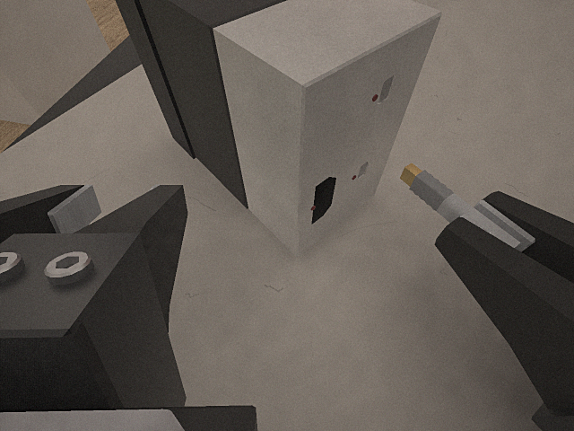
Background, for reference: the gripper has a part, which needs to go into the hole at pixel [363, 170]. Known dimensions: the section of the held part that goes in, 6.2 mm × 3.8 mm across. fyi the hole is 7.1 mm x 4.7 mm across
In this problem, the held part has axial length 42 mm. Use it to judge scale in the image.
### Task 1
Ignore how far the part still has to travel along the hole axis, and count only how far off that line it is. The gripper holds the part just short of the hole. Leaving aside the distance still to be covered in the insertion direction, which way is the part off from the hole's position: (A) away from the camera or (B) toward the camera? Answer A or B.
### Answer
A
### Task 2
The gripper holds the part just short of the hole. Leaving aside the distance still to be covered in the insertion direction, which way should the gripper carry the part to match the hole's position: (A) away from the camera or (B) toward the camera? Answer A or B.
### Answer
B
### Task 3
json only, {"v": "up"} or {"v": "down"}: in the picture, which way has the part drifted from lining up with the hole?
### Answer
{"v": "up"}
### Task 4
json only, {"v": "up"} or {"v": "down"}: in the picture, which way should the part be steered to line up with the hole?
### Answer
{"v": "down"}
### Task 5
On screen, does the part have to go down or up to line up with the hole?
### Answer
Down
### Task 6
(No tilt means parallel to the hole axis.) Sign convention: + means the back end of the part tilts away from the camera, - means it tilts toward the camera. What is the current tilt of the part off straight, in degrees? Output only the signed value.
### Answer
-5
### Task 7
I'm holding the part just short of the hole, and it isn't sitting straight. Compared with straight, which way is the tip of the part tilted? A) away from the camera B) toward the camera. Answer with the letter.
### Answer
A
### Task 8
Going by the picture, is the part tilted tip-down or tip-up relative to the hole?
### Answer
tip-up
